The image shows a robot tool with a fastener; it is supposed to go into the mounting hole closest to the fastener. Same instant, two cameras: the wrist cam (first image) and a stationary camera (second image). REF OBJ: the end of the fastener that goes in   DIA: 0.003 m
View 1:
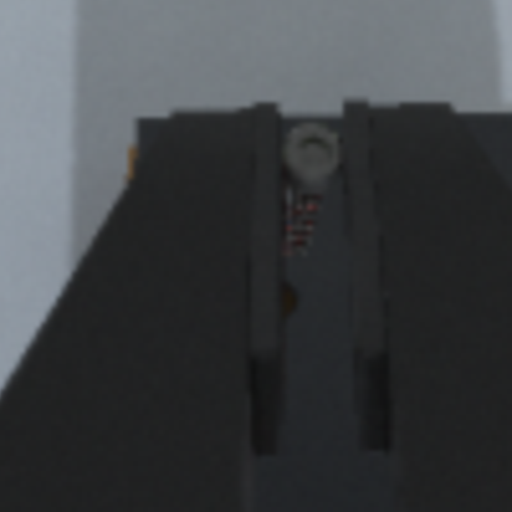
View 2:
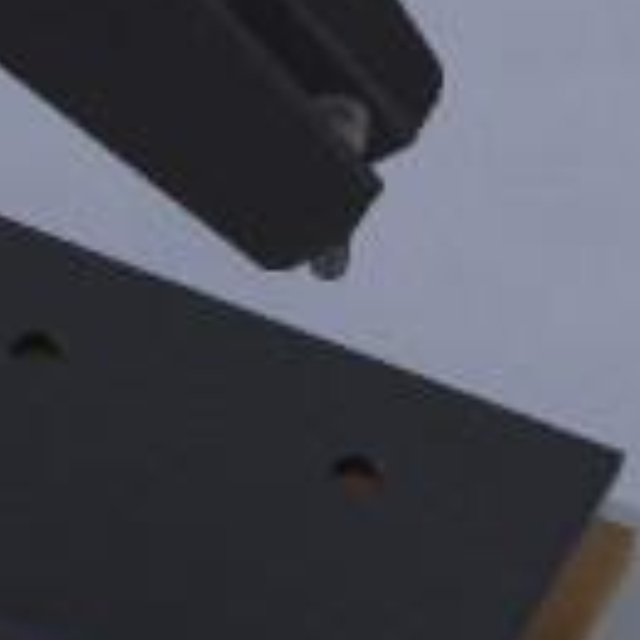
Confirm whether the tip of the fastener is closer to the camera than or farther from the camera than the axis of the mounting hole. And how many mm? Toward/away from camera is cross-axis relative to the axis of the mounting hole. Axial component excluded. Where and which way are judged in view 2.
closer, 0.7 mm

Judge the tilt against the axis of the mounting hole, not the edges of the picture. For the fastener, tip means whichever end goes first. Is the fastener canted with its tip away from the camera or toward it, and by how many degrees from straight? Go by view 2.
Tip away from the camera, 6°

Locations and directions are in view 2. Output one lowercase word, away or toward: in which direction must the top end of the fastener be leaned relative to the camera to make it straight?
away
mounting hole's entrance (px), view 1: (273, 298)
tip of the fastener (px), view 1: (290, 240)
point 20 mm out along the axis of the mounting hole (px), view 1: (266, 217)
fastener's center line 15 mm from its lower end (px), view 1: (309, 167)
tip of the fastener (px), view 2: (328, 267)
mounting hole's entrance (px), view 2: (356, 472)
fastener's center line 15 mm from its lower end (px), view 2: (334, 142)
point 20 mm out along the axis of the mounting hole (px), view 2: (376, 299)
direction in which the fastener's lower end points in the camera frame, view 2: [0.03, 0.60, 0.80]
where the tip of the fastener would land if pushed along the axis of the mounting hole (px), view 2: (307, 473)
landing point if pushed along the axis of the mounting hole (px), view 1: (296, 333)

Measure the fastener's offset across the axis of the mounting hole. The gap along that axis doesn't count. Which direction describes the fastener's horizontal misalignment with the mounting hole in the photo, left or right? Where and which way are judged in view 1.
Right

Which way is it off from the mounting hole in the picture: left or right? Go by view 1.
Right
